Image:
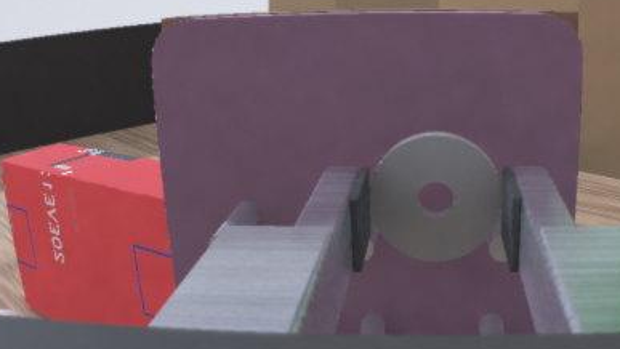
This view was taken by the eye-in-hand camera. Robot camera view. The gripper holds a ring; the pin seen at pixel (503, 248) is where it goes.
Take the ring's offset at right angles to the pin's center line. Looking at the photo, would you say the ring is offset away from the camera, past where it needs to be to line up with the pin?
No
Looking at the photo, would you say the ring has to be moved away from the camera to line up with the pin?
Yes
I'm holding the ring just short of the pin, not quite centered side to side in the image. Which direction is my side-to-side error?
Leftward.
